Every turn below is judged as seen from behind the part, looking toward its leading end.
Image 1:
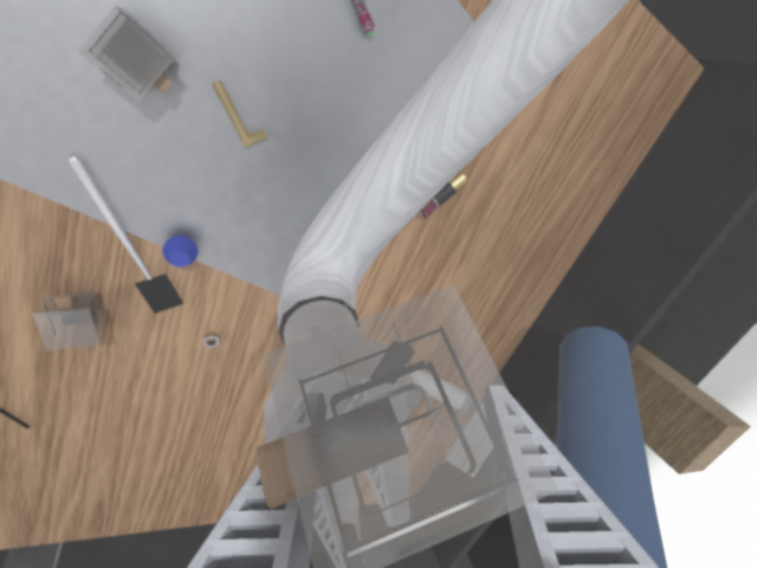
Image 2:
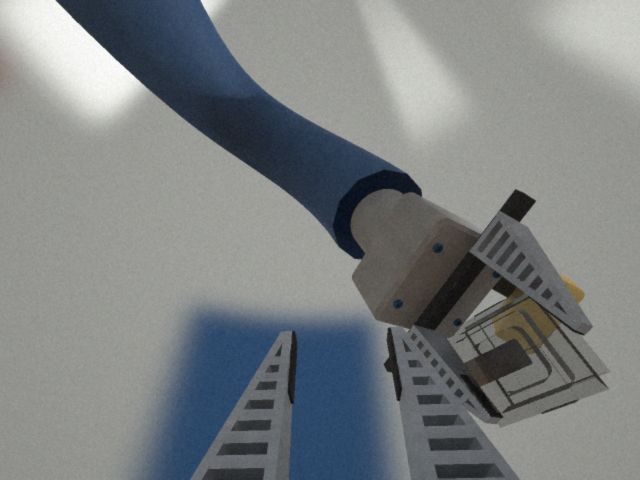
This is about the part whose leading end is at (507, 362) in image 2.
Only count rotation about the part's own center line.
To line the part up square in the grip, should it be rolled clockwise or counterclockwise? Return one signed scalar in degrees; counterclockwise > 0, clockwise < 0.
-19
